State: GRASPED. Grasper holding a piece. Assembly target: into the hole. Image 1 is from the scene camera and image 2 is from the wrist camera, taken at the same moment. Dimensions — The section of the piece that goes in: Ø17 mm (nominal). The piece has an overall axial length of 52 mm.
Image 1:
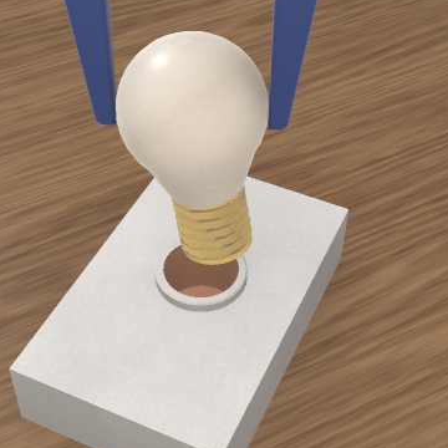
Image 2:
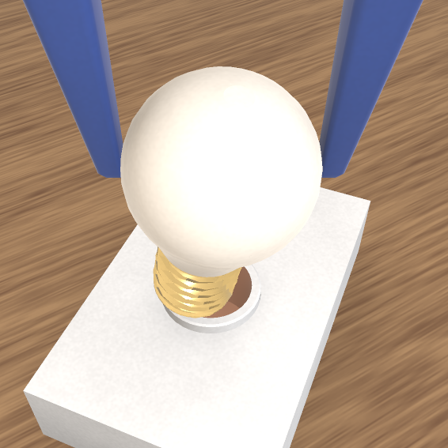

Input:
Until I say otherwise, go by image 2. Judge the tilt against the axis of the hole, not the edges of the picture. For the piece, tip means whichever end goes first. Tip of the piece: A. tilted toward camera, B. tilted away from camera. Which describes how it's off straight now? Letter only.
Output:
B
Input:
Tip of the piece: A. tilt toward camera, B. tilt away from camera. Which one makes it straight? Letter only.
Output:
A
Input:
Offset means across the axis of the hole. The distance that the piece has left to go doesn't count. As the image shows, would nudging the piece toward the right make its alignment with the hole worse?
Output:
No
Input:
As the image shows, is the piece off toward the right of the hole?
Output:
No
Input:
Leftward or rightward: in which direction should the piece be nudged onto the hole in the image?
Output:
Rightward
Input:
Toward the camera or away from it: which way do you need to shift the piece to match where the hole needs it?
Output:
Away
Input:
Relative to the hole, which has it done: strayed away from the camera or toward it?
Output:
toward
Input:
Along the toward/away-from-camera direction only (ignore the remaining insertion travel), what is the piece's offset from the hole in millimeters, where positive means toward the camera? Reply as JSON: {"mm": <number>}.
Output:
{"mm": 3}
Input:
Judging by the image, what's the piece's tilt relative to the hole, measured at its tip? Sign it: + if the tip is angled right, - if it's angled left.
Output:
-9°
